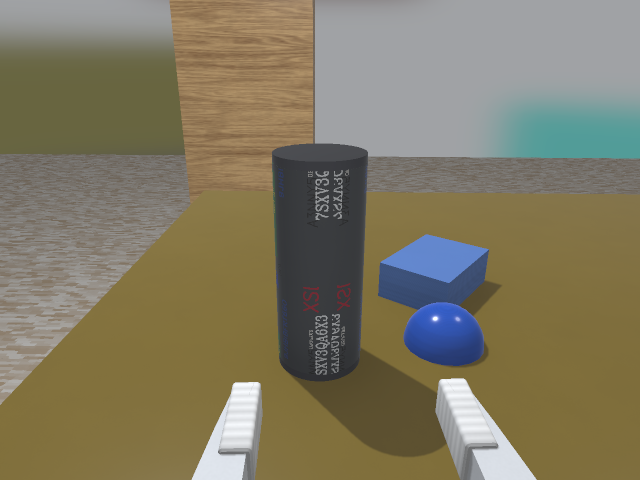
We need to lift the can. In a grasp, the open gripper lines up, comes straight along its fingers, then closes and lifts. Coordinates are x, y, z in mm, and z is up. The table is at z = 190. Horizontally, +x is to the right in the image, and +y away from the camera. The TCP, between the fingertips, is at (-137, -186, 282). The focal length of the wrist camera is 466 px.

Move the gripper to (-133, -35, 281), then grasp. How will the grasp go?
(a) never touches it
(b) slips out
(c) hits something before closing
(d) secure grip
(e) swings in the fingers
c
